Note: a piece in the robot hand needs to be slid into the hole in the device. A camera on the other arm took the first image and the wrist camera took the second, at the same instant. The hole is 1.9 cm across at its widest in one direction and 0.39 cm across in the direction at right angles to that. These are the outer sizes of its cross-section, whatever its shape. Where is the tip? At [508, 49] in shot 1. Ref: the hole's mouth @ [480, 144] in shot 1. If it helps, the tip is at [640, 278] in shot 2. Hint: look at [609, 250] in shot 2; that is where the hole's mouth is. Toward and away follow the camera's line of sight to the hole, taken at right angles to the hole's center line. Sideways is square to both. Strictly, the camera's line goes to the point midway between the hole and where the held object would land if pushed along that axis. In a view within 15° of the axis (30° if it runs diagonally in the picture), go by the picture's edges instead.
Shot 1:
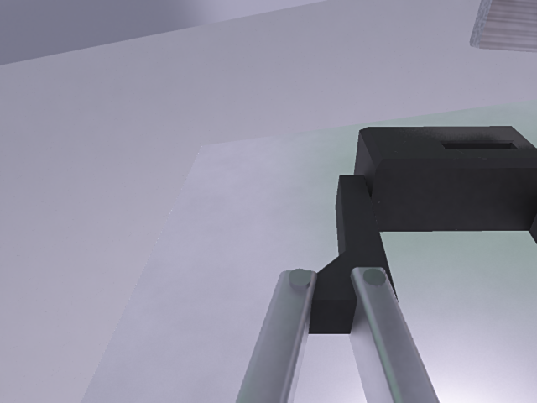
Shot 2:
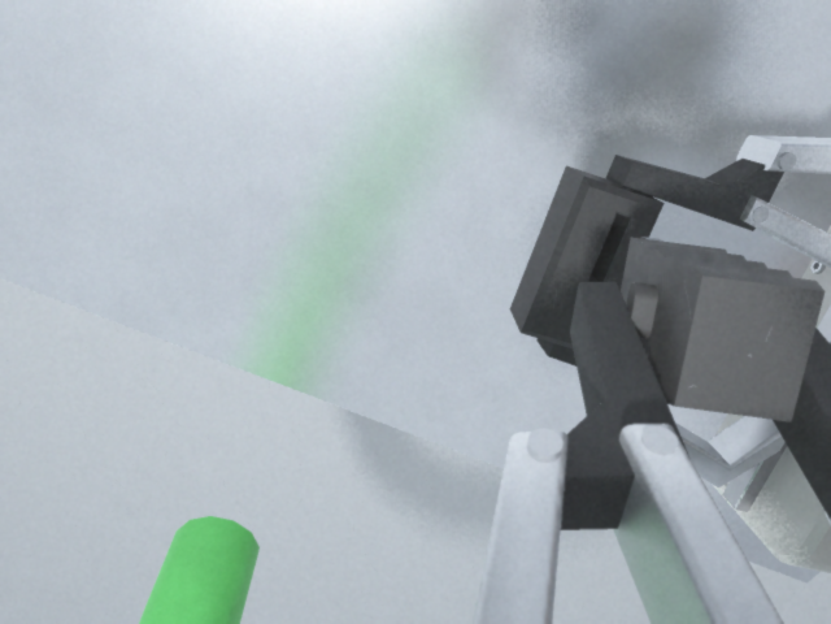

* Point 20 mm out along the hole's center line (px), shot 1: [502, 68]
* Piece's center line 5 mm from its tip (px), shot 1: [515, 26]
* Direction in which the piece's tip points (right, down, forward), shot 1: [-0.09, 0.89, 0.45]
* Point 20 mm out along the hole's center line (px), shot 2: [634, 272]
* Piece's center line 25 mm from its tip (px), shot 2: [674, 300]
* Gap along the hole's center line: 24.3 mm
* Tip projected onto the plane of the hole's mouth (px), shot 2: [609, 250]
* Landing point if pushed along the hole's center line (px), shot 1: [479, 144]

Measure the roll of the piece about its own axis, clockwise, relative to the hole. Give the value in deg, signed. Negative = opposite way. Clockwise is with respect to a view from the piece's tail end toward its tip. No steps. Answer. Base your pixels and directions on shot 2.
-11

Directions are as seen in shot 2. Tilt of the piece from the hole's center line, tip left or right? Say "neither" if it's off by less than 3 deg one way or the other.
Right

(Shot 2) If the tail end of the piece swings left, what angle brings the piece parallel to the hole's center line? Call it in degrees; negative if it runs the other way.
-5

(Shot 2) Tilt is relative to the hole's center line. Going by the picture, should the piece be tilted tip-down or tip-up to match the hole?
tip-up

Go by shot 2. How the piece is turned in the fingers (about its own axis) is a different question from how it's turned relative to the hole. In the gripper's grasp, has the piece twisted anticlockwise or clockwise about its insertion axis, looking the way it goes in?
Clockwise
